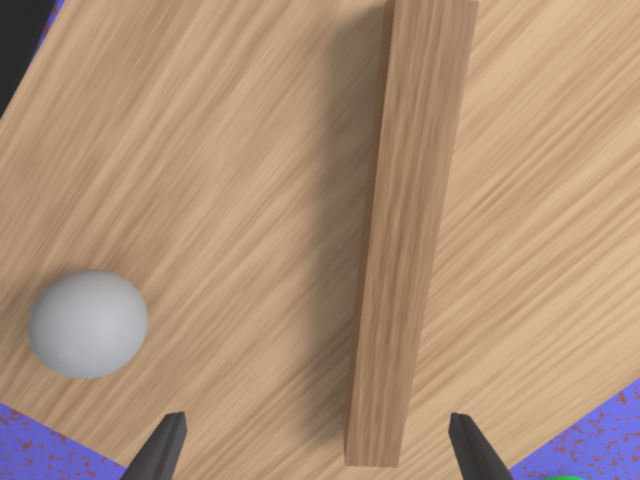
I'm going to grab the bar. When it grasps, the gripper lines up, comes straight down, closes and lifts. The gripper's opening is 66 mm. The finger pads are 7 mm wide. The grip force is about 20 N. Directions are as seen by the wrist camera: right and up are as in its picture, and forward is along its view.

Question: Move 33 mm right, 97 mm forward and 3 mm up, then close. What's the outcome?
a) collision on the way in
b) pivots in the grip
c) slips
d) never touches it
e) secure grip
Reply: e

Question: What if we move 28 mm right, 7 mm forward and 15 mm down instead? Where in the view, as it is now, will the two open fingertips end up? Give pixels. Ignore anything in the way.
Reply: (299, 466) and (547, 466)

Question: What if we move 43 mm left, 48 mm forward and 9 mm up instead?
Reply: (104, 343) and (290, 344)

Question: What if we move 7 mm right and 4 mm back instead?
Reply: (208, 427) and (481, 428)

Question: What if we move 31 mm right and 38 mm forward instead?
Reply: (311, 375) and (508, 376)

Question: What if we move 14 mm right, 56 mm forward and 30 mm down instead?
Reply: (267, 442) and (443, 443)

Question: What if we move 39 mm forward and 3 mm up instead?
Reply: (220, 365) and (416, 366)

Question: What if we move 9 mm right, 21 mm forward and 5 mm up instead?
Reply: (237, 375) and (459, 375)

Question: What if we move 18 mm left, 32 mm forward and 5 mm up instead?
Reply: (160, 366) and (366, 367)
